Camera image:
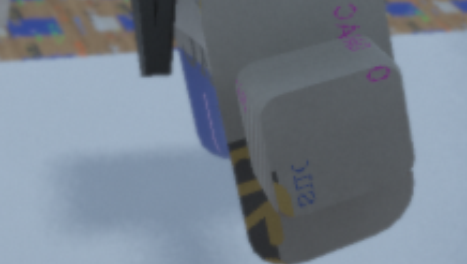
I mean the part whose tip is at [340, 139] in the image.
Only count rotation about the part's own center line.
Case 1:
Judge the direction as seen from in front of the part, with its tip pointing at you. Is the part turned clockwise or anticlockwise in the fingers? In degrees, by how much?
16° anticlockwise
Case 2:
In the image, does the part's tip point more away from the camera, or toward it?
toward
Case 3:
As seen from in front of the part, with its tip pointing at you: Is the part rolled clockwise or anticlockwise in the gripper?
anticlockwise
